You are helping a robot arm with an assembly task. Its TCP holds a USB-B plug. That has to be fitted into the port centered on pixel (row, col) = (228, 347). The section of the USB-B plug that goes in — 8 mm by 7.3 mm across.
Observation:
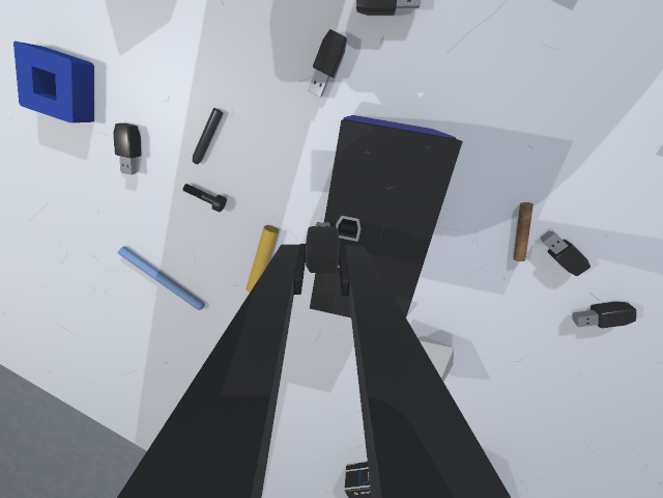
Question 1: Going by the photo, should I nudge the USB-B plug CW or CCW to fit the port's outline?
Nudge it 8° CW.
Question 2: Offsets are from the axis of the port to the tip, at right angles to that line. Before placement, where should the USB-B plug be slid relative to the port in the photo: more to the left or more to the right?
It should be slid more to the right.
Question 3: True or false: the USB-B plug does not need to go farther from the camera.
True
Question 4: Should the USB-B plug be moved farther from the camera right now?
No
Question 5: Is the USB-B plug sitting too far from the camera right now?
Yes
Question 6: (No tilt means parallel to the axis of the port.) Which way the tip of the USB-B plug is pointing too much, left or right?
It points too much to the left.
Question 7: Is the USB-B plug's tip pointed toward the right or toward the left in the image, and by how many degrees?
Toward the left, 8°
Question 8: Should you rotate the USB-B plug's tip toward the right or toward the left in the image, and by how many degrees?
Toward the right, 8°
